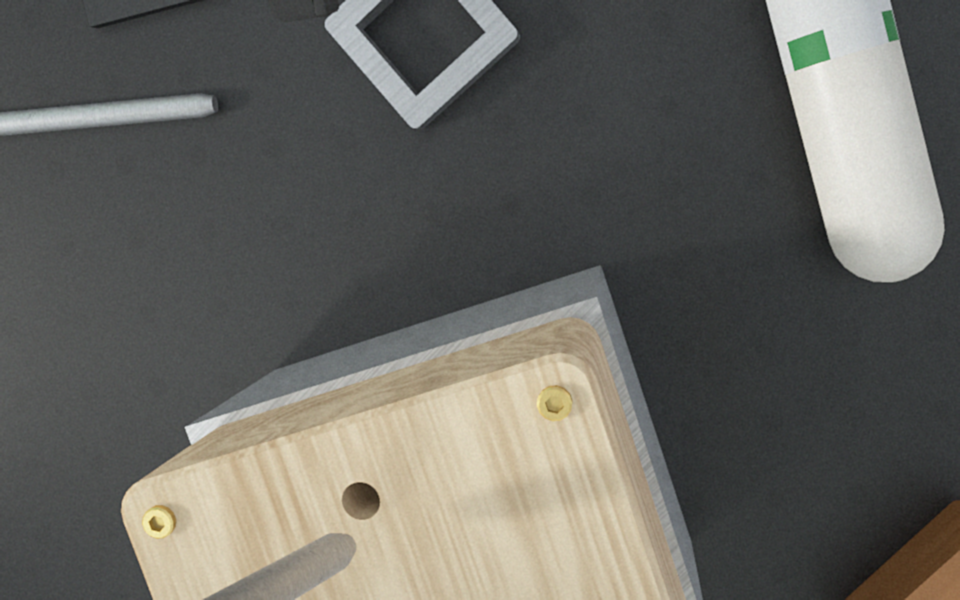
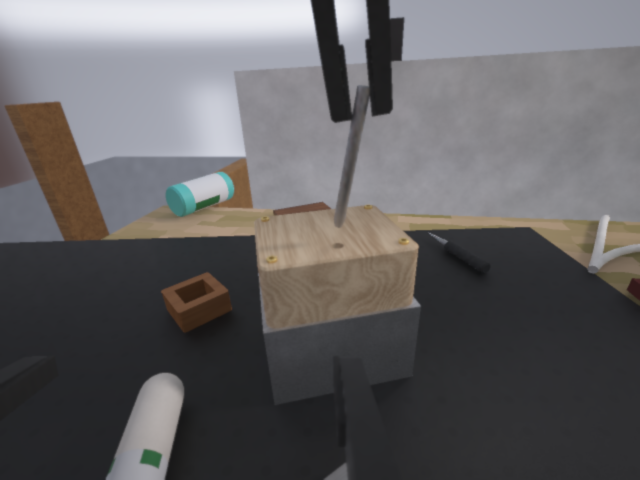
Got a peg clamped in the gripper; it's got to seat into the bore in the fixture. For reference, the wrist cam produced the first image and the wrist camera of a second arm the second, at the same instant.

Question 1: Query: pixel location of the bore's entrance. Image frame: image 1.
(360, 501)
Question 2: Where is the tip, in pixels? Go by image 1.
(344, 546)
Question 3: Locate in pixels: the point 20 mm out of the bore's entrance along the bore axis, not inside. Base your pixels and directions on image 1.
(313, 565)
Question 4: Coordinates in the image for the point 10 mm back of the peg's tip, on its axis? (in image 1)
(303, 569)
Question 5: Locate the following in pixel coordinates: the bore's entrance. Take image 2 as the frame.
(337, 245)
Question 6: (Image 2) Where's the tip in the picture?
(338, 225)
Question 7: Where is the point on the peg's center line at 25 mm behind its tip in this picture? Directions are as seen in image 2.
(349, 166)
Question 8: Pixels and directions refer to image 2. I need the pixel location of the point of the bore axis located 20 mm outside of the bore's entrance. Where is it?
(336, 198)
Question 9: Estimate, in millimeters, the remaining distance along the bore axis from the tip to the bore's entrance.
7.6 mm
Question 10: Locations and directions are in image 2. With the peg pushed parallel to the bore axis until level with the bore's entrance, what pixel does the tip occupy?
(338, 242)
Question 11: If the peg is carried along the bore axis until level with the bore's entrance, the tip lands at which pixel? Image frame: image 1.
(360, 523)
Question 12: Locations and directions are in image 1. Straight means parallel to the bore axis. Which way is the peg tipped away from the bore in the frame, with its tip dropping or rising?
dropping
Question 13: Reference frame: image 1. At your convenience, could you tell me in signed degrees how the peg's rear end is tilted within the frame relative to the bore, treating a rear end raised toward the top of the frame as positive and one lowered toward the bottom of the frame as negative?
+7°
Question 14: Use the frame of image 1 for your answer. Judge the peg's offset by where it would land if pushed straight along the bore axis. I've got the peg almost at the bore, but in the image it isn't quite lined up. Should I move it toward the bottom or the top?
top
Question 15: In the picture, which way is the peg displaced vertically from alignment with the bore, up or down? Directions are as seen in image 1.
Down
